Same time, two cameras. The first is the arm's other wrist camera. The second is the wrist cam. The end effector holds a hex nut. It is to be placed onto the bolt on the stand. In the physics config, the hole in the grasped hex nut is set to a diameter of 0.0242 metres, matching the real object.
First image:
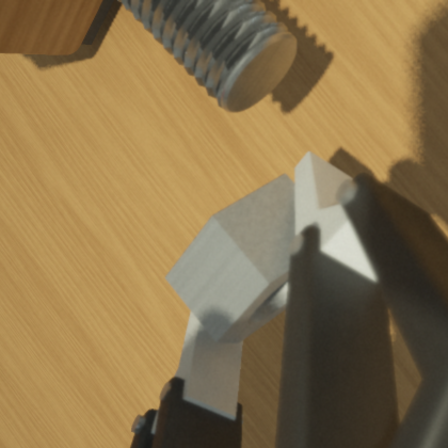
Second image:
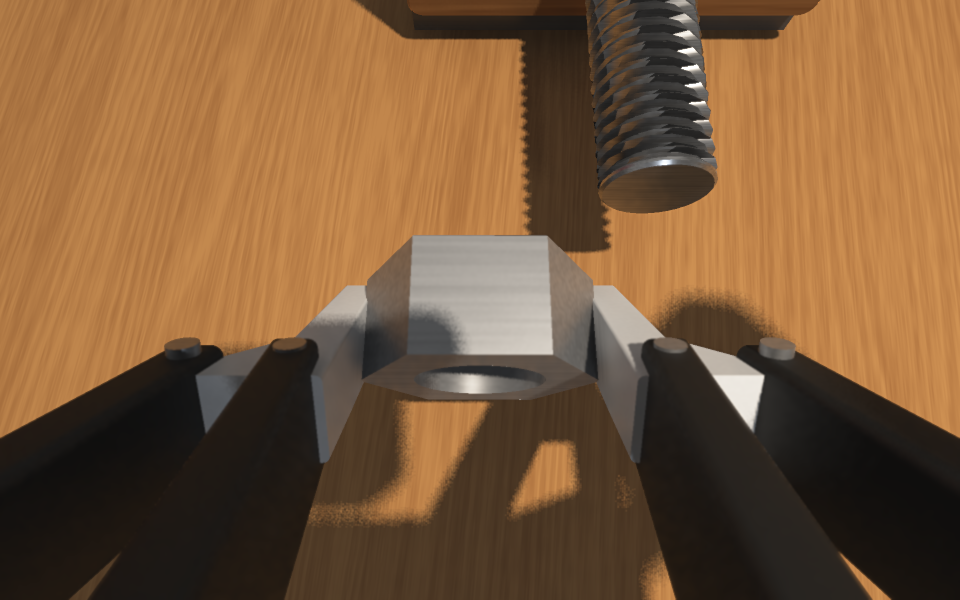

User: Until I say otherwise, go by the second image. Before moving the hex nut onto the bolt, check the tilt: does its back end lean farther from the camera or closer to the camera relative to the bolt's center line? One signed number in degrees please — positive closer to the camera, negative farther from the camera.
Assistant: 5
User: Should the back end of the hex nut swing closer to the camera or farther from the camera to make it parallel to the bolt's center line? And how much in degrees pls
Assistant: farther, 5°
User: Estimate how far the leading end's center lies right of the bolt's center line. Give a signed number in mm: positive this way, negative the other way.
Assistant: -35.6
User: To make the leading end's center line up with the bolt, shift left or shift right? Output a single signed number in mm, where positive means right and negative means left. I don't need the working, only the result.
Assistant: 35.6
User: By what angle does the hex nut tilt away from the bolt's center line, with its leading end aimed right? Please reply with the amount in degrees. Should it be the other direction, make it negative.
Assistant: -1
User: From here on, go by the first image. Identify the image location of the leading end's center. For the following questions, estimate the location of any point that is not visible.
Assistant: (235,233)
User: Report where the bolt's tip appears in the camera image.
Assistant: (262,76)
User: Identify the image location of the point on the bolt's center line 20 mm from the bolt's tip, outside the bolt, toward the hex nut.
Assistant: (321,136)
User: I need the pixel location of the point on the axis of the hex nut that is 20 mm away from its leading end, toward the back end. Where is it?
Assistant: (284,291)
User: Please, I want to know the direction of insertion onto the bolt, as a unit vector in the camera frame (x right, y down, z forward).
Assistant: [-0.68, -0.72, 0.14]
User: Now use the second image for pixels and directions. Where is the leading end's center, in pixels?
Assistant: (480,278)
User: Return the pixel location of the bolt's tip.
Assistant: (656,191)
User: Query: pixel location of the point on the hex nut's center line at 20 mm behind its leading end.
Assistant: (479,378)
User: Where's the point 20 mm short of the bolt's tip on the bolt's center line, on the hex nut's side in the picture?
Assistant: (665,285)
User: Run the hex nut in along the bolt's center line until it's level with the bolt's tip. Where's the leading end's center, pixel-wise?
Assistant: (480,195)
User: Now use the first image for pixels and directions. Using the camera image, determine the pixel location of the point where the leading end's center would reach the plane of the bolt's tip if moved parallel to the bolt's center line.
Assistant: (189,184)
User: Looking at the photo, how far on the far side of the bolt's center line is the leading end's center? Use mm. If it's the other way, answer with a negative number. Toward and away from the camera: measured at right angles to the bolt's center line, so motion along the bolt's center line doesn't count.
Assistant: 18.0
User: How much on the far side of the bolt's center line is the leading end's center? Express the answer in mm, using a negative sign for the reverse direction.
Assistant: 18.0
